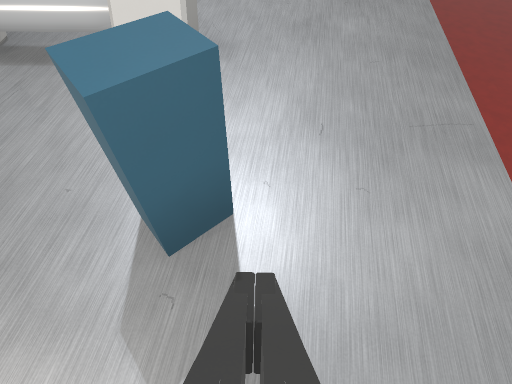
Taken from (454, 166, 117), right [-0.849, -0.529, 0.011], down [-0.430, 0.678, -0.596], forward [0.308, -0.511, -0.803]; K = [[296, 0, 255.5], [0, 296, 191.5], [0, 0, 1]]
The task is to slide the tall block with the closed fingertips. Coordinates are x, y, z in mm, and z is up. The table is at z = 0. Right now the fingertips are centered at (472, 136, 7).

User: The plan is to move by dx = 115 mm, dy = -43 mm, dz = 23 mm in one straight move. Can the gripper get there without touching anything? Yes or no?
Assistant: No
